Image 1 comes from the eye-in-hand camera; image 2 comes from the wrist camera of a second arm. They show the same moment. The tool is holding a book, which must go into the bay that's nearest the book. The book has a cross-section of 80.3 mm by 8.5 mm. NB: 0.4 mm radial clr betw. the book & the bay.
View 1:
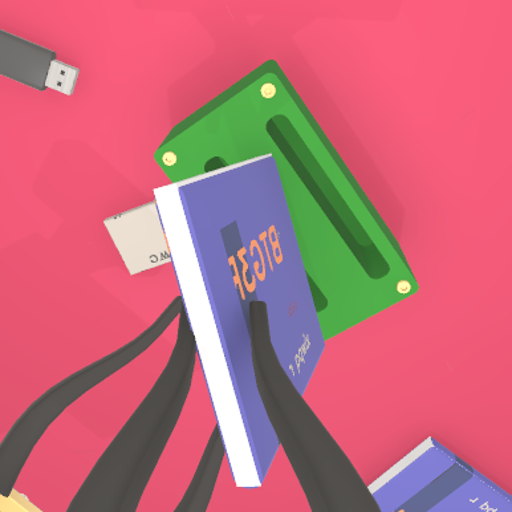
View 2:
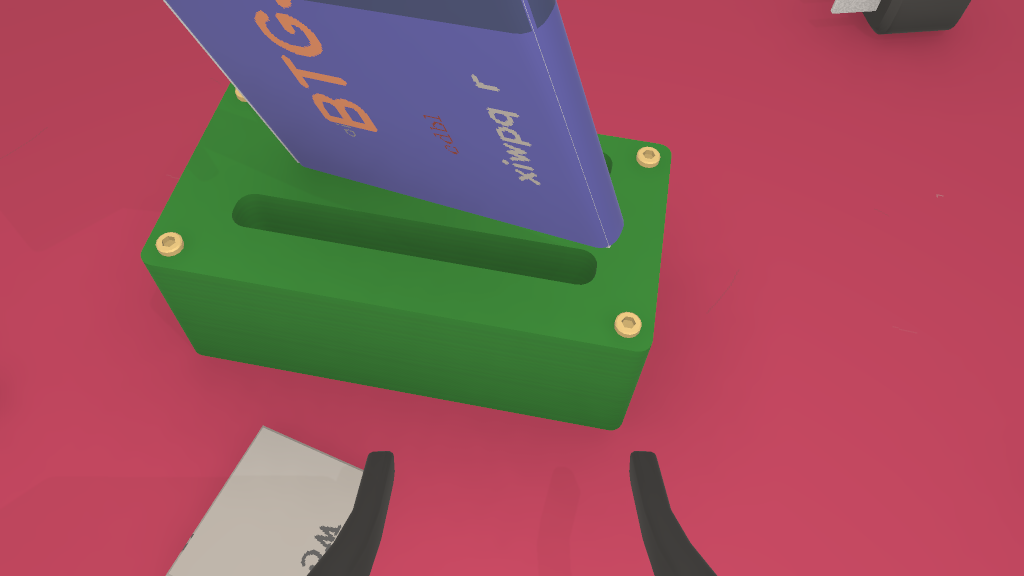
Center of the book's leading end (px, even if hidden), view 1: [290, 254]
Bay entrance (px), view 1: [268, 237]
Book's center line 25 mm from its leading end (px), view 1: [273, 272]
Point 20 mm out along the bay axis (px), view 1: [267, 260]
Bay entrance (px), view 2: [412, 238]
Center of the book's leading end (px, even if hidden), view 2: [447, 189]
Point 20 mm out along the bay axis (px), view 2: [406, 178]
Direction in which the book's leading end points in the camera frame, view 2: [0.28, 0.47, 0.84]
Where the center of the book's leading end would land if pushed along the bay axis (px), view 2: [448, 220]
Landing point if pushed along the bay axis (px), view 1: [289, 242]

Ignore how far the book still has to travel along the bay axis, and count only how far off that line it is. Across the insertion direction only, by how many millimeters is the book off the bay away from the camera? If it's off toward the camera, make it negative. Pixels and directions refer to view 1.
+2.0 mm

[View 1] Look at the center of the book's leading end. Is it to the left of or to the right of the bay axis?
Right

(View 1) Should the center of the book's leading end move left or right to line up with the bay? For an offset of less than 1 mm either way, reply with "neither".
Left

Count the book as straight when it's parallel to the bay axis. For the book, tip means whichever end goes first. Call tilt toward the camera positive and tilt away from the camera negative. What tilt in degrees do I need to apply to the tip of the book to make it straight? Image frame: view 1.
+11.2°

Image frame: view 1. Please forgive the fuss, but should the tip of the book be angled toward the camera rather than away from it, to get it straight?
Yes

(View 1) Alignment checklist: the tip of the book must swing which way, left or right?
left

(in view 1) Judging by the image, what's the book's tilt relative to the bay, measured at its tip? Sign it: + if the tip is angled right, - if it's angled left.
15.2°

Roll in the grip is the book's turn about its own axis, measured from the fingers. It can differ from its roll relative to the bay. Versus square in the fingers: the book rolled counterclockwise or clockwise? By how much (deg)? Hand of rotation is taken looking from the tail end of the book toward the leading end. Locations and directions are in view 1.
16.5 degrees counterclockwise

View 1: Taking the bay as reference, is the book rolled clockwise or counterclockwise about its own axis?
Clockwise

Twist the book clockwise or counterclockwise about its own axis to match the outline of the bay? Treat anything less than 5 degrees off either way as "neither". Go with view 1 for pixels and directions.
Counterclockwise

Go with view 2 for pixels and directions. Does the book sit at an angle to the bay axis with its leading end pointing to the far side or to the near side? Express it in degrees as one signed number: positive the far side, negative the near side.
1.5

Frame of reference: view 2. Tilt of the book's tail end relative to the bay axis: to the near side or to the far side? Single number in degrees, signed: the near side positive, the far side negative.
1.5
